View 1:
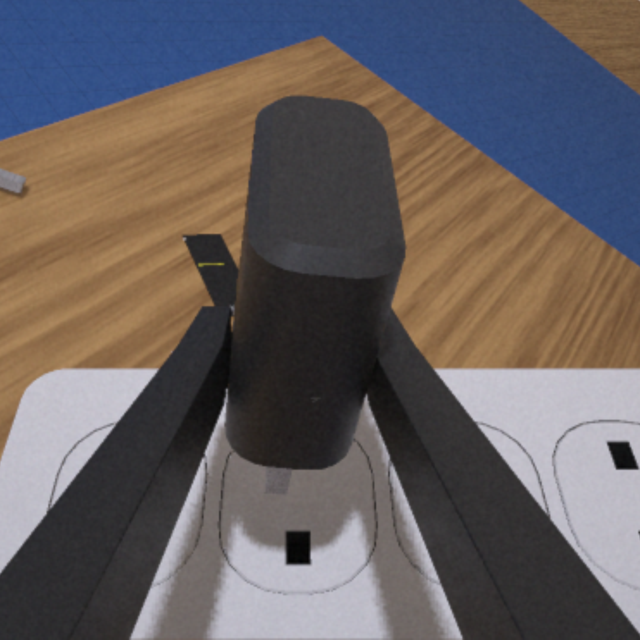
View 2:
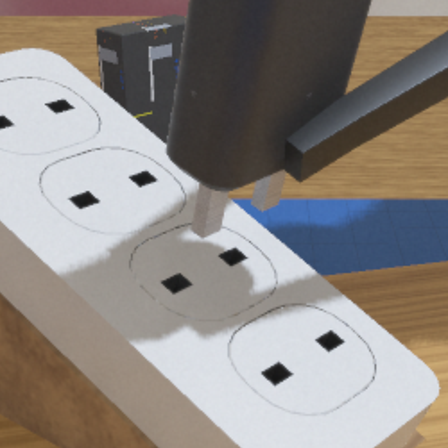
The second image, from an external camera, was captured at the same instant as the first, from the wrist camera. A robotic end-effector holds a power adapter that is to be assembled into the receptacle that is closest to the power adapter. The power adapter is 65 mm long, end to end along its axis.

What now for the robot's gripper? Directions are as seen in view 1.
Swing the power adapter's back end 7° left, pivoting on its leading end. Move the power adapter 4.1 mm right and 1.6 mm to the near side. Then slide it straight in.
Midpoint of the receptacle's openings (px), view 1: (297, 499)
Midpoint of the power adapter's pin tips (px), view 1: (277, 432)
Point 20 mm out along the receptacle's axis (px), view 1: (298, 443)
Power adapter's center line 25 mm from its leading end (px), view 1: (292, 347)
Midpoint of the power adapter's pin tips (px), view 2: (235, 218)
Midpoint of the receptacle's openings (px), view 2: (205, 269)
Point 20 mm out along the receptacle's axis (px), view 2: (226, 211)
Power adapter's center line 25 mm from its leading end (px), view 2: (255, 127)
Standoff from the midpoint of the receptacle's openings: 21.4 mm
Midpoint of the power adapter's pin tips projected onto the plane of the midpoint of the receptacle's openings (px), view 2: (212, 281)
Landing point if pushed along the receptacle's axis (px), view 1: (278, 492)
